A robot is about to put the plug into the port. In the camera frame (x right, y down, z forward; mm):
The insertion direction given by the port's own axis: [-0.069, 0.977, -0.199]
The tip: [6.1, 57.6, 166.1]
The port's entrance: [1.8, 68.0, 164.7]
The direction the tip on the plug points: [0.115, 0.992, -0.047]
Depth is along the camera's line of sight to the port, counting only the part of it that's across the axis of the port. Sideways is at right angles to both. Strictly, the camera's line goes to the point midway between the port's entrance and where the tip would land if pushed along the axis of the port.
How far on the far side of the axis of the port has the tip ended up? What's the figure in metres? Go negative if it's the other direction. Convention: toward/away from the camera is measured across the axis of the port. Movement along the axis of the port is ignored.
-0.0005
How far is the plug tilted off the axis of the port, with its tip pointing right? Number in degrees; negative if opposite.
10
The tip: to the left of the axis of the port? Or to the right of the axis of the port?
Right
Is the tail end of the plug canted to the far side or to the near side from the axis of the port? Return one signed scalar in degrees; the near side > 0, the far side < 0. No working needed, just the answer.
9
